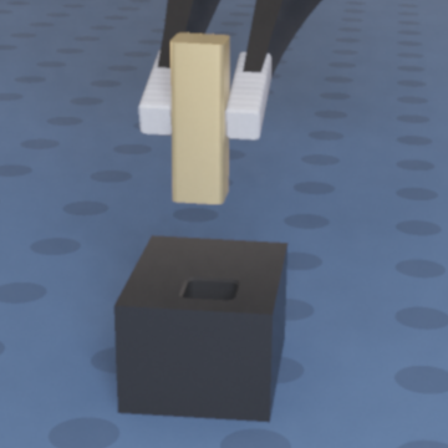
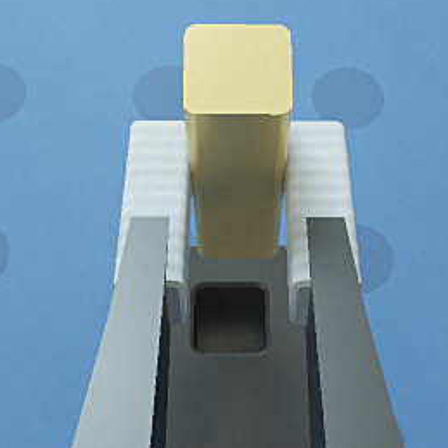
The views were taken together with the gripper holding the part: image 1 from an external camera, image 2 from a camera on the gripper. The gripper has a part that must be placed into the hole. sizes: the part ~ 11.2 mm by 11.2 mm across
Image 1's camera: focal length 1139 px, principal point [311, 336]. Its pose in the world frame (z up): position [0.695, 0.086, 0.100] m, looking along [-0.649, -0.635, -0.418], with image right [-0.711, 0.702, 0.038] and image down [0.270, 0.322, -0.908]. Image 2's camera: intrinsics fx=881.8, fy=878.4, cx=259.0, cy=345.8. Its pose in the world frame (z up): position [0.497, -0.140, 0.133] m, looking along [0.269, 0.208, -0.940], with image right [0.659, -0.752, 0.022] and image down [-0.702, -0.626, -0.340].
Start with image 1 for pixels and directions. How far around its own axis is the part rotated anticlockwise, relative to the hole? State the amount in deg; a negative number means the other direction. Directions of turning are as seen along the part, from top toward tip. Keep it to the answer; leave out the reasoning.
-1

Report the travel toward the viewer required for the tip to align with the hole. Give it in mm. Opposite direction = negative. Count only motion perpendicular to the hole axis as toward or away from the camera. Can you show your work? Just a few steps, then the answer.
Image 1: tip at [200, 195], hole at [210, 288]
Image 2: tip at [238, 222], hole at [229, 318]
Let g be the gap along the axis, d the offset away from image 1's camera, and s the offset to the right in image 1
s ≈ -2.1 mm
In image 1 it looks 20.5 mm out along the axis: 0.92 g + 0.38 d = 20.5
In image 2 it looks 13.5 mm out along the axis: 0.37 g - 0.92 d - 0.11 s = 13.5
Solving: g = 24.2 mm, d = -4.7 mm
So: -4.7

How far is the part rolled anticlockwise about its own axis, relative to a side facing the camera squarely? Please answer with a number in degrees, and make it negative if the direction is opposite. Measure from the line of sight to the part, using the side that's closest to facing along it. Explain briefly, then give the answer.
Across its tip, its midline runs from [175, 193] to [226, 196]
Square to the camera, that would run from [175, 195] to [226, 195]
So it's rolled about 9° clockwise
So: -9

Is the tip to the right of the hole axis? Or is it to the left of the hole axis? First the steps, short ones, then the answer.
Tip at [200, 195], hole at [210, 288]
Gap along the axis ≈ 24.1 mm
Pushed straight in, it lands at [201, 296]
Its miss has a component of 8.9 px to the left
Scale that way ≈ 4.34 px/mm
Offset = 8.9 / 4.34 = 2.1 mm
So: left

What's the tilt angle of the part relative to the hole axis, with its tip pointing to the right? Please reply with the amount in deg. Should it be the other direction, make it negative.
0
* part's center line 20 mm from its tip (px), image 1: [200, 105]
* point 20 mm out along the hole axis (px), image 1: [210, 206]
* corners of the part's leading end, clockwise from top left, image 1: [179, 186], [229, 189], [222, 204], [171, 201]
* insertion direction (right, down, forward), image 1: [-0.04, 0.91, 0.42]
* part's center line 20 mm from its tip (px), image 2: [237, 142]
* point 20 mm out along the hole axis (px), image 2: [228, 266]
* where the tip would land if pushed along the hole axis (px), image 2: [238, 290]
